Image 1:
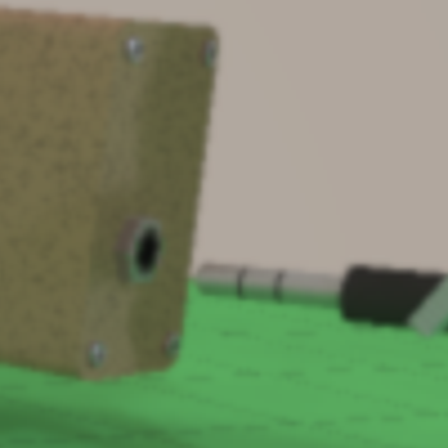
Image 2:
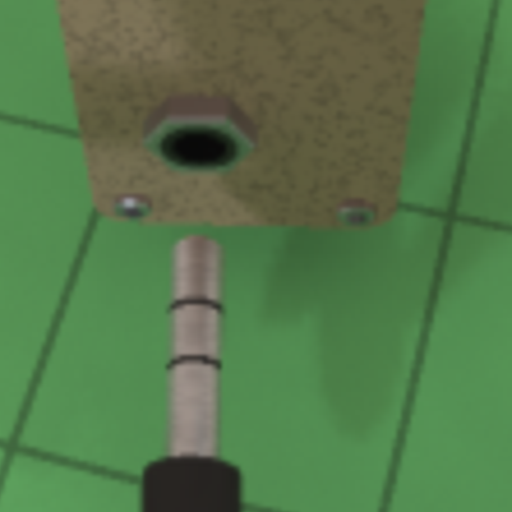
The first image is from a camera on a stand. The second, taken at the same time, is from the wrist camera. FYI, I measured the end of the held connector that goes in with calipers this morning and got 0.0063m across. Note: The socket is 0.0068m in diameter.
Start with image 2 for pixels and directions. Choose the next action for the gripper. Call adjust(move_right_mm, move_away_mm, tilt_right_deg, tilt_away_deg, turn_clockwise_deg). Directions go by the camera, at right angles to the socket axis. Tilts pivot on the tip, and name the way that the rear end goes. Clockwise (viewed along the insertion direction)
adjust(-0.6, -3.6, -1, 3, 0)
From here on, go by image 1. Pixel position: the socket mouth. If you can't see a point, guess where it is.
[147, 251]
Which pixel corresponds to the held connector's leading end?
[200, 278]
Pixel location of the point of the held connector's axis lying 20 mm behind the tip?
[299, 288]
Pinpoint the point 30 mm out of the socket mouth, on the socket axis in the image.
[291, 273]
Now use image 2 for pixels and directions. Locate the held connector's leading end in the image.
[197, 245]
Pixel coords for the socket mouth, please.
[199, 148]
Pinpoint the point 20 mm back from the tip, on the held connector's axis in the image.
[193, 394]
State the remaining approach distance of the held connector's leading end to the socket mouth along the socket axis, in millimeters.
11.6 mm
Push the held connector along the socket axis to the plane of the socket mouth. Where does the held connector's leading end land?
[202, 163]
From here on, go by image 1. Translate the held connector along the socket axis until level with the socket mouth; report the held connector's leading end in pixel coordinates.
[146, 269]
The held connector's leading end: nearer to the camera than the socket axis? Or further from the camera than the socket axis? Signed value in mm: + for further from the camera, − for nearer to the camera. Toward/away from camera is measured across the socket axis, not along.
0.7
